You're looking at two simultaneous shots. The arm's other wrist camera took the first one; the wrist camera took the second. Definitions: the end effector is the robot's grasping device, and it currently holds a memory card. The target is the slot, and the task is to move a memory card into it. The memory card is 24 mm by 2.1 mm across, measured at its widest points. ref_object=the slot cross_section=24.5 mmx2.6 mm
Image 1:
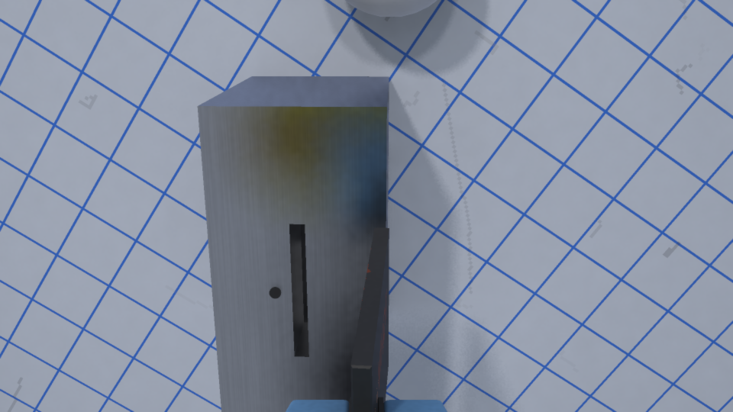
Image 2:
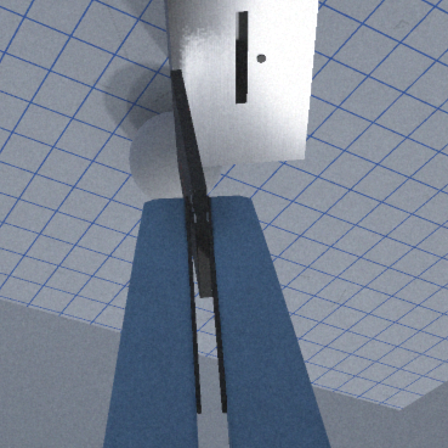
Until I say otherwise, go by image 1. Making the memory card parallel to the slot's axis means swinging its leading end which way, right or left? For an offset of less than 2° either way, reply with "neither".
neither
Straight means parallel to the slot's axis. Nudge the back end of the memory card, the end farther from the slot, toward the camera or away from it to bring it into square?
Toward the camera
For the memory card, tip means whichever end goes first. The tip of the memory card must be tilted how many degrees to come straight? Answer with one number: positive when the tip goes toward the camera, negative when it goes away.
-6°
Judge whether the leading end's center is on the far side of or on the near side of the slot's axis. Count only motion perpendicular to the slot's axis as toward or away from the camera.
Near side
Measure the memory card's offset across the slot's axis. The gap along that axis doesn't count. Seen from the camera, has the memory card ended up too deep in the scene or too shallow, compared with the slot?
Too shallow
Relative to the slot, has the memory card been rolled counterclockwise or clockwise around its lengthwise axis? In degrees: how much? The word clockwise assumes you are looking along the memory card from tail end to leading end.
0°
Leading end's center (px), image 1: [381, 299]
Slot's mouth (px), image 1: [299, 292]
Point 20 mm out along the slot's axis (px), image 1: [279, 353]
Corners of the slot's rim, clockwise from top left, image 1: [289, 224], [304, 224], [309, 356], [294, 356]
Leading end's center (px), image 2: [179, 119]
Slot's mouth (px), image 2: [241, 59]
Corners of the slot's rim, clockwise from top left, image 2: [235, 11], [248, 10], [247, 102], [235, 103]
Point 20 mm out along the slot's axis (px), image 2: [258, 128]
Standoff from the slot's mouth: 12 mm
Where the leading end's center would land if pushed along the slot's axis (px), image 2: [175, 81]
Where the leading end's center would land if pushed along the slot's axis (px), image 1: [383, 269]
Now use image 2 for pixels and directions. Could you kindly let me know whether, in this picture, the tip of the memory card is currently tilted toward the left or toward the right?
The tip is tilted toward the left.
